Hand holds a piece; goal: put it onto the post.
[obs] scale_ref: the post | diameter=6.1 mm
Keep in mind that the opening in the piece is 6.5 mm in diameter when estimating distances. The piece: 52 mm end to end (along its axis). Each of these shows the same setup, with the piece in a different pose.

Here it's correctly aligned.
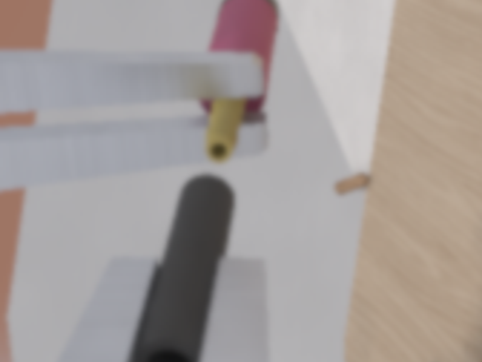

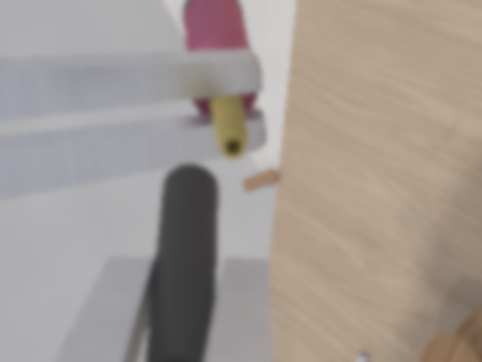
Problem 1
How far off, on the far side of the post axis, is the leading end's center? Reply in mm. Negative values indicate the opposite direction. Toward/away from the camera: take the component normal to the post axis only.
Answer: -3
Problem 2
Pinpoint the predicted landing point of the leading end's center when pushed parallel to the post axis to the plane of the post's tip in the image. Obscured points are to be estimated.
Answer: (187, 138)

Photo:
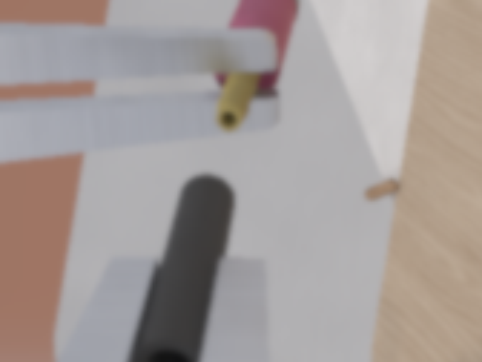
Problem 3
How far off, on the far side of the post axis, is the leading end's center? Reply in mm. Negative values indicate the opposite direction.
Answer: 3
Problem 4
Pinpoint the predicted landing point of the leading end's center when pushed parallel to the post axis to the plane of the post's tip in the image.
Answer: (230, 133)

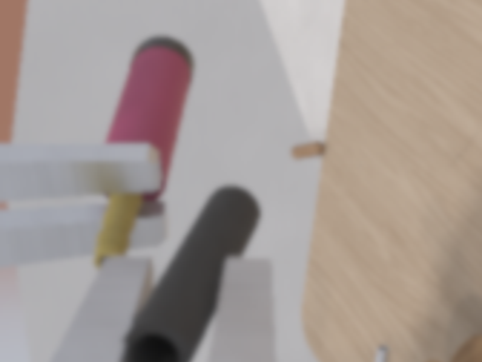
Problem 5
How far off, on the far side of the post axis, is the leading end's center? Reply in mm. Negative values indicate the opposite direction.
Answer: -20
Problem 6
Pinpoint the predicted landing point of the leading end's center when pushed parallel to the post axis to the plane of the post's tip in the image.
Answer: (236, 191)

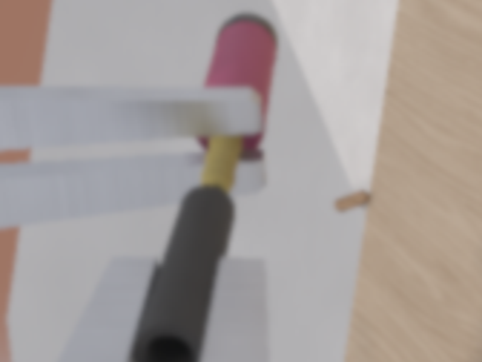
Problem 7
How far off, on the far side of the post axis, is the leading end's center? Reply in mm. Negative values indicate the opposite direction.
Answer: -1
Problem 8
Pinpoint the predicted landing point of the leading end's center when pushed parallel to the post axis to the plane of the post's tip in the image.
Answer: (213, 184)
